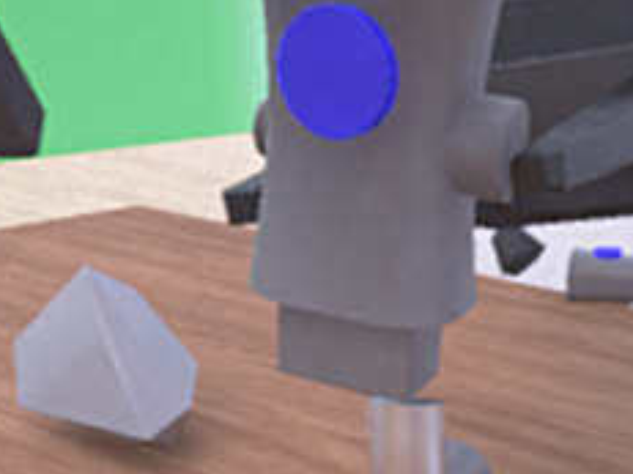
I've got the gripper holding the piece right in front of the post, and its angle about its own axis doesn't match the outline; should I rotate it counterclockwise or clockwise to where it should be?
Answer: Rotate it 15° counterclockwise.
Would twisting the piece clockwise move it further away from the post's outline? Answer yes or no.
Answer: Yes
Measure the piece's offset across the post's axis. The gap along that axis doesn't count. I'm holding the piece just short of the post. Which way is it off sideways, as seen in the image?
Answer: Left.
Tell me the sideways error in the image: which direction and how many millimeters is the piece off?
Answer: Left, 6.3 mm
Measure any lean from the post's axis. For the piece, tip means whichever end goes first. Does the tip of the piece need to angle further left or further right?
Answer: Further right
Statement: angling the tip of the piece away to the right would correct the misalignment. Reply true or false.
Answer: true
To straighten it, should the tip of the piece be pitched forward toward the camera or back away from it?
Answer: The tip should be pitched forward toward the camera.
